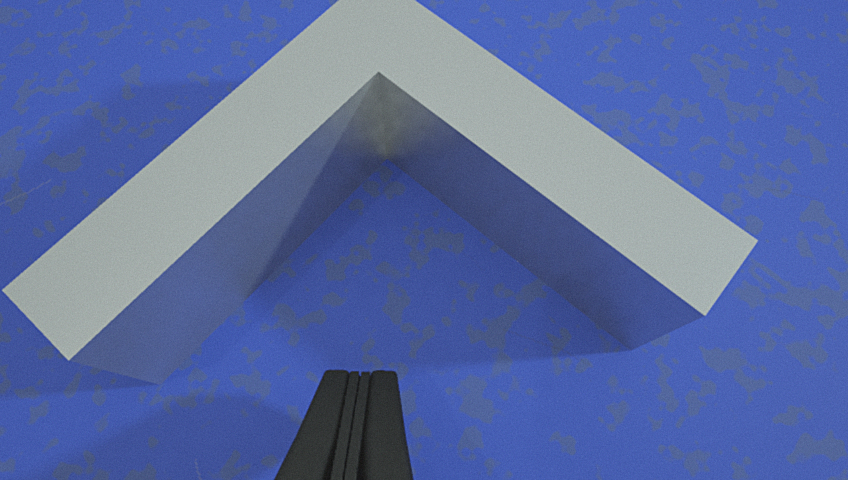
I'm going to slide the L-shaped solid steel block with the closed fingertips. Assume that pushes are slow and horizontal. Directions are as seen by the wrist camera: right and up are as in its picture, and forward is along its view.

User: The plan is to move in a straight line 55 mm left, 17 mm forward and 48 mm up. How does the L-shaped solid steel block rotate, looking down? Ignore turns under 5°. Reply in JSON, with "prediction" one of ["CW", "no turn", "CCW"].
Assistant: {"prediction": "CW"}
